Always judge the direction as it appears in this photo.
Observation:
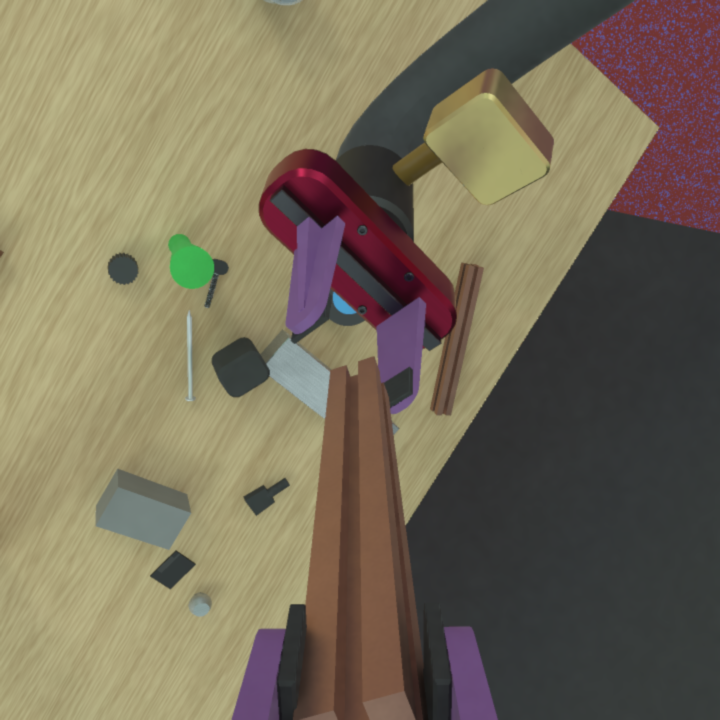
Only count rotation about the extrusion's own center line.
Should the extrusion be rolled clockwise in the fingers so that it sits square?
yes
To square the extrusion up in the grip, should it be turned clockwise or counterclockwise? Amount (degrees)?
clockwise, 17°
